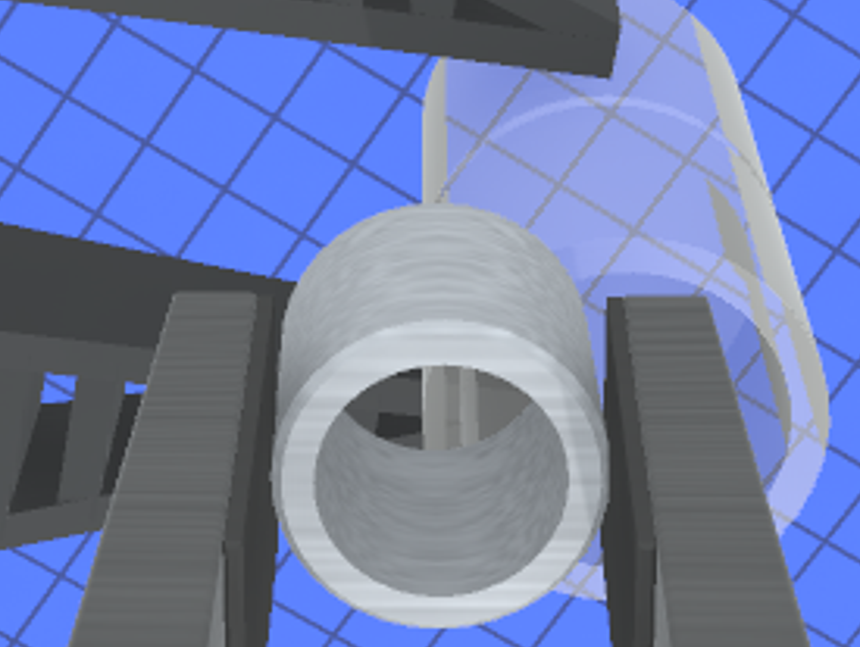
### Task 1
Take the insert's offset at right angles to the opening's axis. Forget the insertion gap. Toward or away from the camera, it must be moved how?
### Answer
Away from the camera
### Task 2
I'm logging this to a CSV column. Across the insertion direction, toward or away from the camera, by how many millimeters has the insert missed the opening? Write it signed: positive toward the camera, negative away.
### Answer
7.8
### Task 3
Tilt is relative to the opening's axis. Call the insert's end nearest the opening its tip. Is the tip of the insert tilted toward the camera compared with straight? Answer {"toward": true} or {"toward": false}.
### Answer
{"toward": false}
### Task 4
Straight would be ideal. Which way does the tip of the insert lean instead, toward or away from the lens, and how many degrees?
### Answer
Away from the lens, 2°
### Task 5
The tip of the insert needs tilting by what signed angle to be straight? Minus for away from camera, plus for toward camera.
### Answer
+2°
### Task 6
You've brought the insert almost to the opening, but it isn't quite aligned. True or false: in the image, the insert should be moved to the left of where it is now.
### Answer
False
